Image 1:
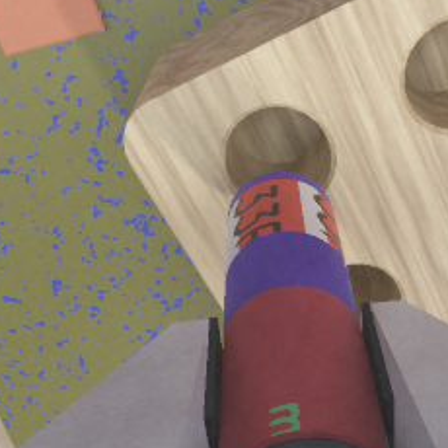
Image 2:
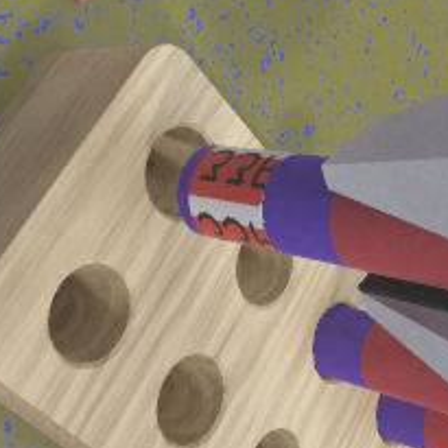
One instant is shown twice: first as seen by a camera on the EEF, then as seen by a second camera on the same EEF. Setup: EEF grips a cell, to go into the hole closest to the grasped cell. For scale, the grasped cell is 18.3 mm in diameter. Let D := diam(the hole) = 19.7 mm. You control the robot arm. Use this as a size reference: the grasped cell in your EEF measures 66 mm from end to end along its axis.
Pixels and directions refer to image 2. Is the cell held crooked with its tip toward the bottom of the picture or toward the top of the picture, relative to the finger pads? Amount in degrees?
0.0°
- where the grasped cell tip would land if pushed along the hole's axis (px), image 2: (166, 184)
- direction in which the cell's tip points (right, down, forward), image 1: [-0.09, -0.53, 0.84]
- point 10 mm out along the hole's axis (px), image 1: (278, 182)
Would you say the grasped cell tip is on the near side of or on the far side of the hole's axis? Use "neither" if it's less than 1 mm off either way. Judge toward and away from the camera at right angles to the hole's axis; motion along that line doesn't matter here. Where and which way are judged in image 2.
near side
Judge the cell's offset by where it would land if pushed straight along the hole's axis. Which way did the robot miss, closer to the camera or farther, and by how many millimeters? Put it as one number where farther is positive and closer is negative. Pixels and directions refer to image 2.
-4.5 mm
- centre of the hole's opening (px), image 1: (278, 160)
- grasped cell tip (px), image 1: (281, 220)
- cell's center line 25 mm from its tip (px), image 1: (288, 295)
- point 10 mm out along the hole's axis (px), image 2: (215, 175)
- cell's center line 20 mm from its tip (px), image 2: (285, 202)
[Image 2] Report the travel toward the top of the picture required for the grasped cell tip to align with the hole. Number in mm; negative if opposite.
+3.1
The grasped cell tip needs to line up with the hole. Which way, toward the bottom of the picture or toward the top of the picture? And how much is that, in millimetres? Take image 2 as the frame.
3.1 mm up
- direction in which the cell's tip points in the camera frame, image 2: [-0.69, -0.04, 0.73]
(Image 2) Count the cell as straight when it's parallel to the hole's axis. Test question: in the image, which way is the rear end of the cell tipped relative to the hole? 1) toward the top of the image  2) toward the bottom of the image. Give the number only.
2
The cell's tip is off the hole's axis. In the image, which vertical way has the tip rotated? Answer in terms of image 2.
Up
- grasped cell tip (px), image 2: (210, 190)
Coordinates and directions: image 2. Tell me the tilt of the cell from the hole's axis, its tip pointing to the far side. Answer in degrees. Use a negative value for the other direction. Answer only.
-0.8
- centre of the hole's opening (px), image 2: (183, 172)
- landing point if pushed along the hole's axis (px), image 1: (280, 188)
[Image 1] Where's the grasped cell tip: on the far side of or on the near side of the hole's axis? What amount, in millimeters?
5.4 mm to the far side
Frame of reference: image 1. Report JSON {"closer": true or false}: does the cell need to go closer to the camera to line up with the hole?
{"closer": true}
